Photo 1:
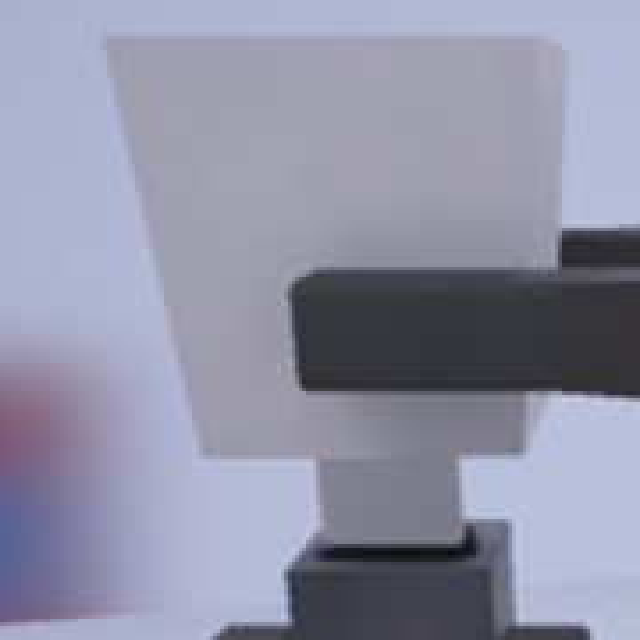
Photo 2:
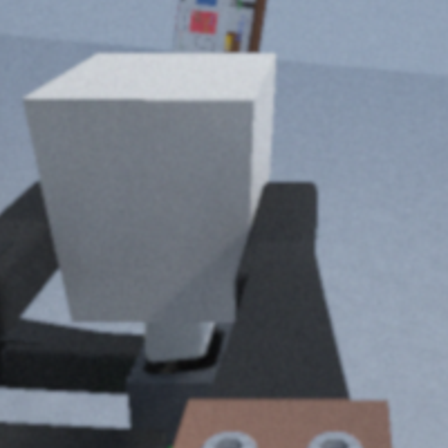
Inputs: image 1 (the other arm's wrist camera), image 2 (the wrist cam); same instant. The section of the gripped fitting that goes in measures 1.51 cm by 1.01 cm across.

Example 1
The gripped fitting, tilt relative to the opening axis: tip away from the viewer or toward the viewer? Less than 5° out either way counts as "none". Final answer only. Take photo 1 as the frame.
none
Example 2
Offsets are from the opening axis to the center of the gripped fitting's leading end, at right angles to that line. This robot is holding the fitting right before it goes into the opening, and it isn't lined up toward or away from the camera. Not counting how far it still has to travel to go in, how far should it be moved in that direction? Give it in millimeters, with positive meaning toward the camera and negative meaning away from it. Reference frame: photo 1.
-1 mm
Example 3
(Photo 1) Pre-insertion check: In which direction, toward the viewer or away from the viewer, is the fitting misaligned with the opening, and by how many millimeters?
Toward the viewer, 1 mm
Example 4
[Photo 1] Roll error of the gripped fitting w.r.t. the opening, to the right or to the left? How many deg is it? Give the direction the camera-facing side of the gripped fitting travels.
0°
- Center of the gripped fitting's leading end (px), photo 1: [401, 529]
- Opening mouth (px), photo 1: [403, 541]
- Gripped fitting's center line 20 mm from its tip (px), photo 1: [387, 348]
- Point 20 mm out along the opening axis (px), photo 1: [391, 362]
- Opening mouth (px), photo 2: [186, 348]
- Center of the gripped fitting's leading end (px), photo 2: [182, 340]
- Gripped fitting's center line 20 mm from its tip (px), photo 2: [176, 239]
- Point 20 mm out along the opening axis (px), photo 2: [181, 247]
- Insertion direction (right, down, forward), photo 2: [-0.01, 0.96, 0.27]
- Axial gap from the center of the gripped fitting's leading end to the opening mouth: 2 mm
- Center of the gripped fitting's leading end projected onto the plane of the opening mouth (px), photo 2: [182, 347]
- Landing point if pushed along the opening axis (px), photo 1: [402, 543]
